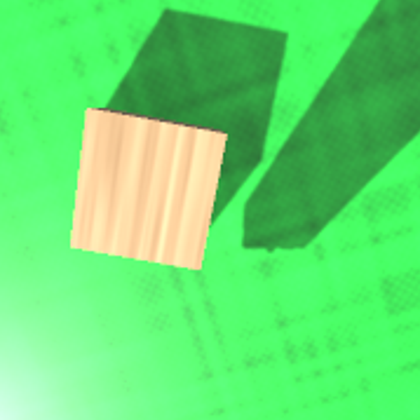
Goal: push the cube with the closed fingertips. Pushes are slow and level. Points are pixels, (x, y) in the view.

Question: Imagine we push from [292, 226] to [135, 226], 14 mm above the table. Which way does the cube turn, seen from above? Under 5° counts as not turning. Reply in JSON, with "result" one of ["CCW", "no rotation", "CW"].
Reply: {"result": "CW"}
